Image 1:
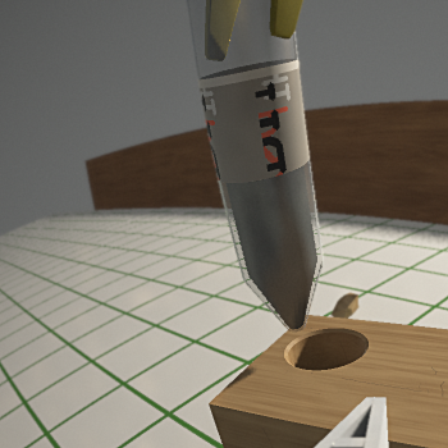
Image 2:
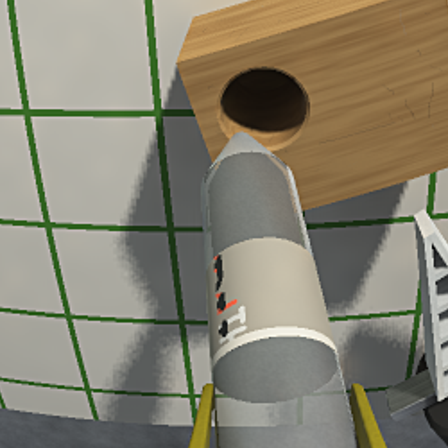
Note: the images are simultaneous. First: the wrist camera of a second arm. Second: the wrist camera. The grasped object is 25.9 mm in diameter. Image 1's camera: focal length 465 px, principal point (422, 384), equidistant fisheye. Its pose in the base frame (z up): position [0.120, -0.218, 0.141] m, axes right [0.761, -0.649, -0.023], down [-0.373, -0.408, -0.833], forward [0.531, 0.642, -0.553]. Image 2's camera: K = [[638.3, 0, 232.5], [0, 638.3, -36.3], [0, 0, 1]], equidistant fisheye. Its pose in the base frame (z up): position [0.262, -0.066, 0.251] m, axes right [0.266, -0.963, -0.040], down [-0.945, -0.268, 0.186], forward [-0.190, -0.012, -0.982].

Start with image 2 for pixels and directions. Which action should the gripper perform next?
Swing the grasped object's back end 7 degrees left and 9 degrees towards the camera, pivoting on its tip. Shift the grasped object 6.7 mm right and 6.2 mm towards the camera. Then slide it straight in.
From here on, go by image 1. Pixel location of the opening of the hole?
(326, 347)
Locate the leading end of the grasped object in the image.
(296, 326)
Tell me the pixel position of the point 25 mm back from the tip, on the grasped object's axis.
(281, 262)
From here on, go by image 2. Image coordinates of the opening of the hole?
(263, 110)
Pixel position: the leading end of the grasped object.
(240, 140)
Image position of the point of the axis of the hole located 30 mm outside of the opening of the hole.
(263, 154)
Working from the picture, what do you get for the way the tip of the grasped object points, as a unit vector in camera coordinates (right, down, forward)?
[-0.07, -0.34, 0.94]
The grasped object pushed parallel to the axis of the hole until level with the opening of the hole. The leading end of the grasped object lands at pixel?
(241, 127)
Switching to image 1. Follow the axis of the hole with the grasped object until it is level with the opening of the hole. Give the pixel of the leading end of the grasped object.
(300, 350)
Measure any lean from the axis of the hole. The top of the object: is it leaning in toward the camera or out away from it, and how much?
In toward the camera, 11 degrees
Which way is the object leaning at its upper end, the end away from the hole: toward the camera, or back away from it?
Toward the camera
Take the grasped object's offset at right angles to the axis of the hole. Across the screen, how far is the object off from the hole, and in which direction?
9.0 mm to the left
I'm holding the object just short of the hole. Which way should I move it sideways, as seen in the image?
Right.
